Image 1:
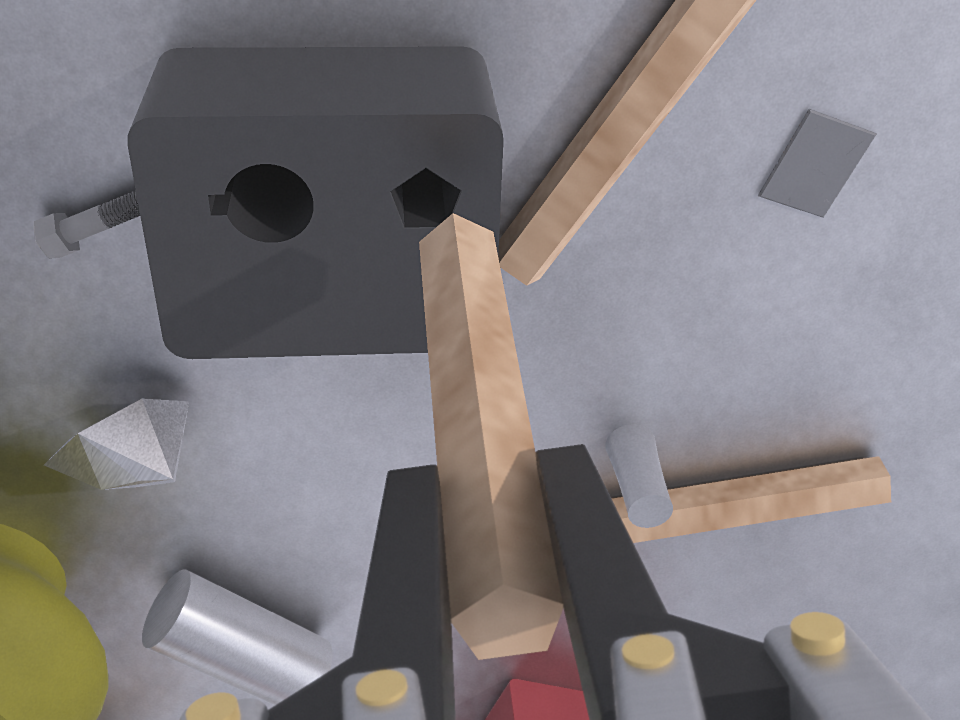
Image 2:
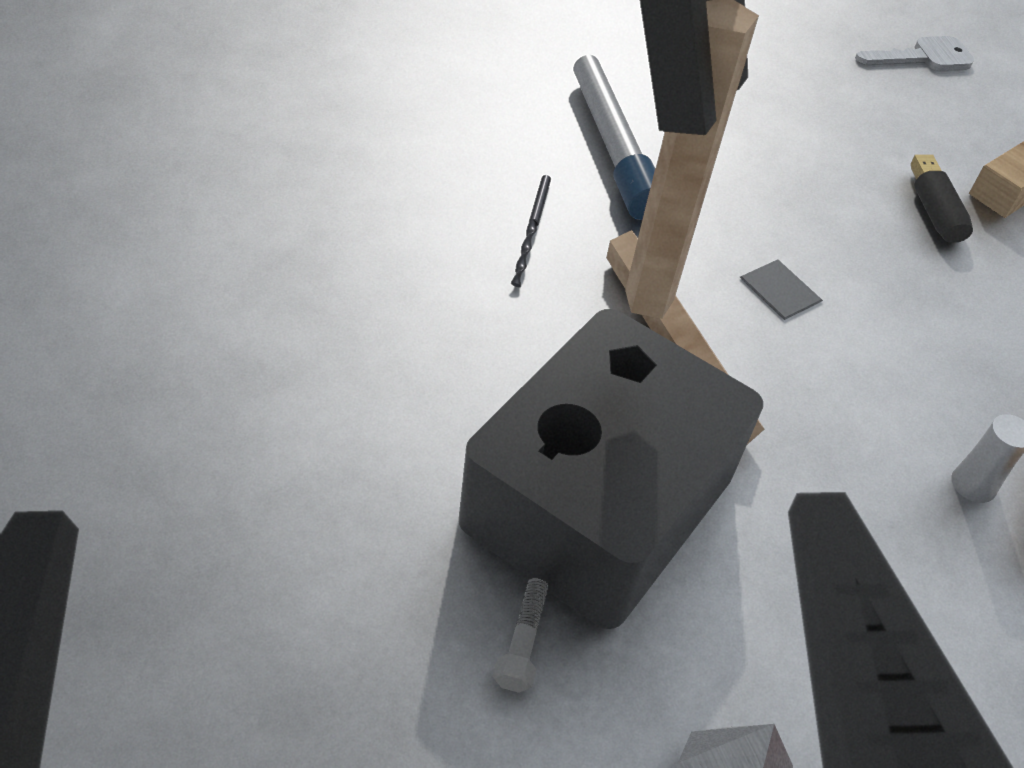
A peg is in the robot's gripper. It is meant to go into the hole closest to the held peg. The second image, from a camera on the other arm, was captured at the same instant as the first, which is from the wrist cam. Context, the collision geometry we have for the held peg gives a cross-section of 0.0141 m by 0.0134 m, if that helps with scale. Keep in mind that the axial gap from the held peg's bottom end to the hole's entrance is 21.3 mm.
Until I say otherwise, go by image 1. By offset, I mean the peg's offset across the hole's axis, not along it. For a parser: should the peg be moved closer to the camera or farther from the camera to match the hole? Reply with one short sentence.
It should be moved farther from the camera.
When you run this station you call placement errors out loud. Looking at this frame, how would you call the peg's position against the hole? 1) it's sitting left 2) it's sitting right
2
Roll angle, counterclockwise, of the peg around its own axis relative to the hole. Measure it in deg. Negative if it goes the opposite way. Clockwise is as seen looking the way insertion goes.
8
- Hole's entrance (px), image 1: (425, 201)
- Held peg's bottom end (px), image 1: (457, 247)
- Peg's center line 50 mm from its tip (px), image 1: (480, 416)
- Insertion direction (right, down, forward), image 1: [-0.08, -0.60, 0.80]
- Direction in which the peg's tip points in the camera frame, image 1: [-0.08, -0.60, 0.80]
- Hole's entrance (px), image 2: (631, 363)
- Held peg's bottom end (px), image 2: (648, 300)
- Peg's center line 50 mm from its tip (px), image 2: (687, 159)
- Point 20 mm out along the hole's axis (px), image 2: (643, 316)
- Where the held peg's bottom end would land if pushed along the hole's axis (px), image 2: (635, 350)
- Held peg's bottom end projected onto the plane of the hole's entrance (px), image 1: (450, 193)
